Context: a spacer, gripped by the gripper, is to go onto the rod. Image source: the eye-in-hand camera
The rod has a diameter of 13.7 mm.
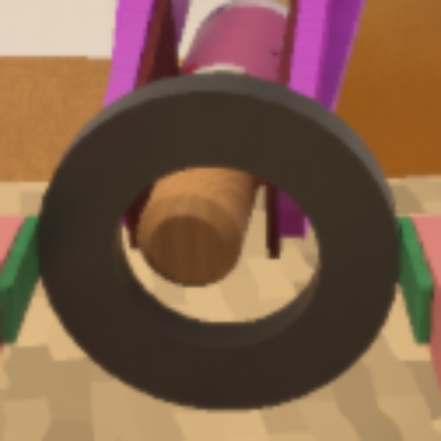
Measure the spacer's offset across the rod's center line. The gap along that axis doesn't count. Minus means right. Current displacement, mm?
-3.7 mm
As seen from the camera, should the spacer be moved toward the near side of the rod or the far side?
far
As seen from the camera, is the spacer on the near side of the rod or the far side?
near
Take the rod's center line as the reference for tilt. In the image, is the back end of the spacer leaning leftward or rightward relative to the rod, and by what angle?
Rightward, 2°
